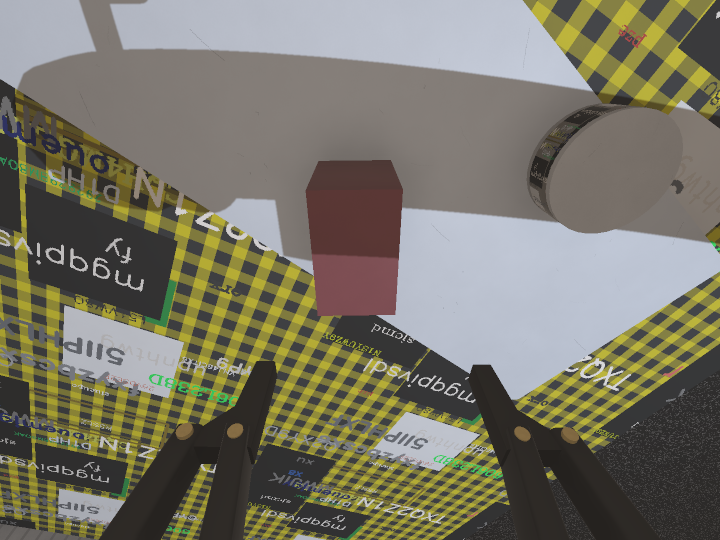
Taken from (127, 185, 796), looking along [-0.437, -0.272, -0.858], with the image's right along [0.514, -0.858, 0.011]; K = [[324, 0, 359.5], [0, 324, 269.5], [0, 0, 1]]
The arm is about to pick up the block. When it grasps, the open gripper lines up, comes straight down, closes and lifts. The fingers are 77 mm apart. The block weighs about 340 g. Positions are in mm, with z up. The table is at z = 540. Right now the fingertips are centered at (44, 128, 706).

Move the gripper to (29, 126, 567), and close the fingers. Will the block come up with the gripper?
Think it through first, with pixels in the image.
Open fingertips: (307, 243) and (405, 246)
Their height above the table: 27 mm
Way in: clear.
The fingers overlap it by 47 mm from their tips.
Width at the pads: 57 mm
Once gripped, the pads press on it about 10° from head-on.
Weight: about 340 g
Center of mass: (355, 235), 13 mm horizontally from the middle of where it's gripped
The pads can hold that.
Answer: Yes.

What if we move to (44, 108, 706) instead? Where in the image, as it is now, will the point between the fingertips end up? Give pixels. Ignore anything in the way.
(414, 388)

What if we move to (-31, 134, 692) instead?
(286, 430)

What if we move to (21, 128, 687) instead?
(346, 368)

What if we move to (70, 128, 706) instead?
(412, 328)

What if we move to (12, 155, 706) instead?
(277, 394)

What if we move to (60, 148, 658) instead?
(350, 258)

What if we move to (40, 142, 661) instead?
(341, 296)
